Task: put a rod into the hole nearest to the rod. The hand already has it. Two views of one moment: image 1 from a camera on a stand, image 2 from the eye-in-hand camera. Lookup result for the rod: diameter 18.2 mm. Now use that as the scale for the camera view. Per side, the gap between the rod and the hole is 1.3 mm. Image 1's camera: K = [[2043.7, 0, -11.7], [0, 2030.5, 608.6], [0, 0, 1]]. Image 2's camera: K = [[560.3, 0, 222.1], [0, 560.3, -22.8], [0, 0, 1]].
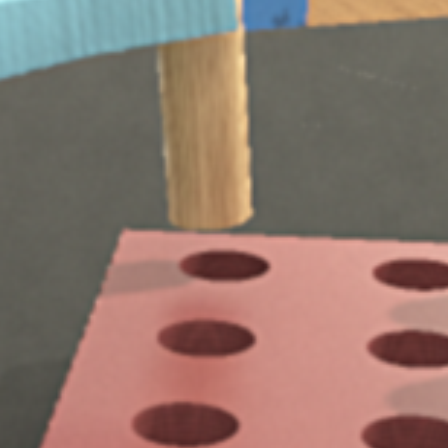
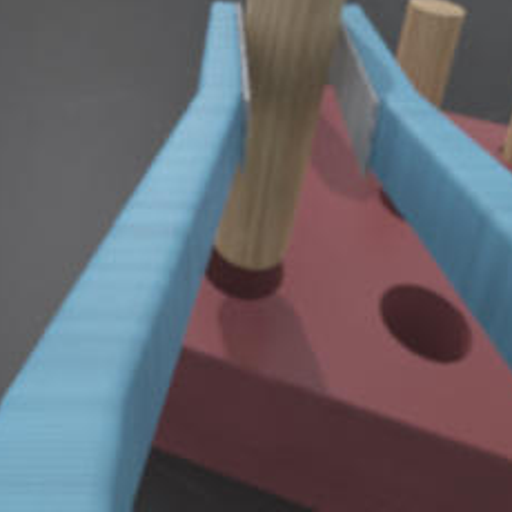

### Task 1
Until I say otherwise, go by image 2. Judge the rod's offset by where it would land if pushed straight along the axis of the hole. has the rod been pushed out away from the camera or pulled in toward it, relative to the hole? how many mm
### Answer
pulled in toward the camera, 3.5 mm
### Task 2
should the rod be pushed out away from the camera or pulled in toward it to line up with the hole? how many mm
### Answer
pushed out away from the camera, 3.5 mm
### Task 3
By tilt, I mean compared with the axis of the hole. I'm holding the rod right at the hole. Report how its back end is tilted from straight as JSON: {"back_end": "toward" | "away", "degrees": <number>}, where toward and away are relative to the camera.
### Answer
{"back_end": "toward", "degrees": 5}
